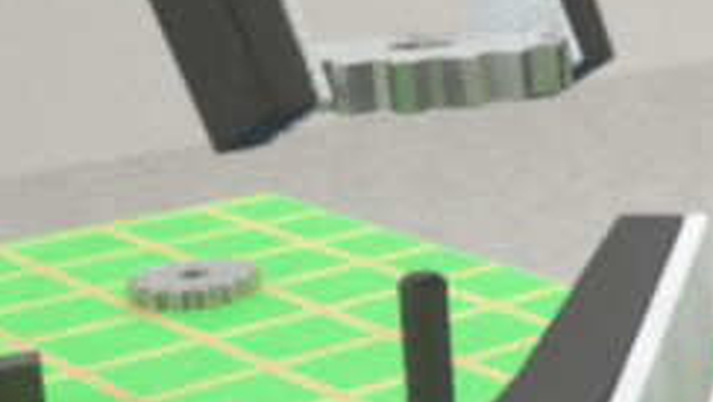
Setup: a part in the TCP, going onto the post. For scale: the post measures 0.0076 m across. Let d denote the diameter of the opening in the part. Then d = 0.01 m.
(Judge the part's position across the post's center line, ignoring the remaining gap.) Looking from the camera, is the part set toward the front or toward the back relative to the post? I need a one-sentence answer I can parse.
It is set toward the front.
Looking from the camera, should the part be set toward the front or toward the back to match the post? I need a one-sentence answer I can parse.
It should be set toward the back.
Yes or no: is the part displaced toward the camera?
Yes
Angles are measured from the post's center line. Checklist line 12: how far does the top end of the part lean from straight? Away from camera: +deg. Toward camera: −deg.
3°
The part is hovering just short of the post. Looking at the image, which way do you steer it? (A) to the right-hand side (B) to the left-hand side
B
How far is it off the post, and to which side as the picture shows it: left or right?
2.4 mm to the right
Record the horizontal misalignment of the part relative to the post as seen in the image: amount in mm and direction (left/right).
2.4 mm right
